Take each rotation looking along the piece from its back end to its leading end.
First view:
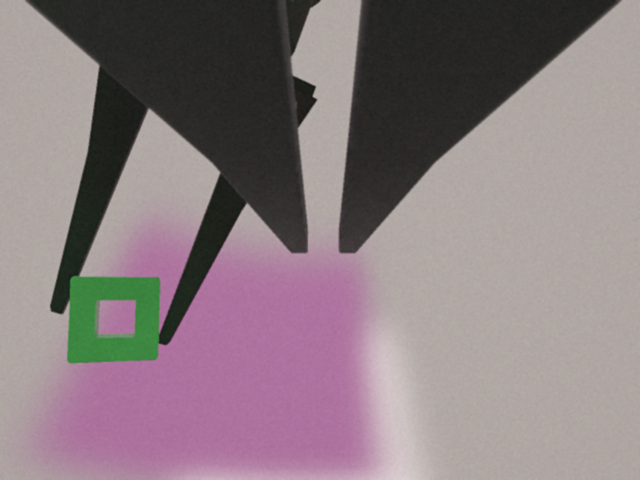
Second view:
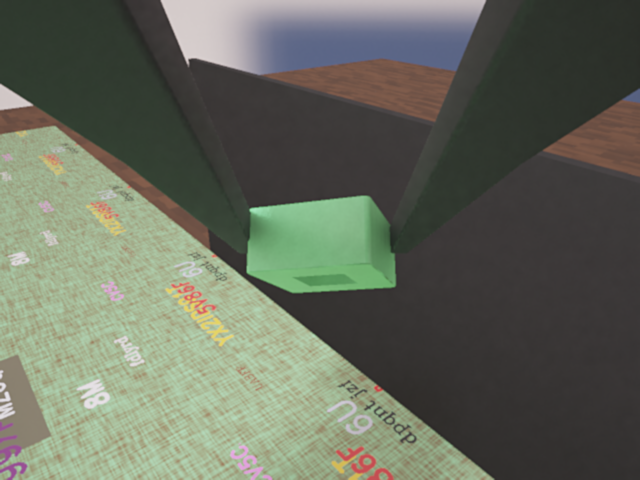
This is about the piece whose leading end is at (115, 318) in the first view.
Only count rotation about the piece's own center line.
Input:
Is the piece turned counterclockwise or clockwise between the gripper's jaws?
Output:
clockwise
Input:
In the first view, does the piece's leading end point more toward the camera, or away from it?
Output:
toward
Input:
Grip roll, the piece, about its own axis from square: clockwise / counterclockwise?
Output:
clockwise
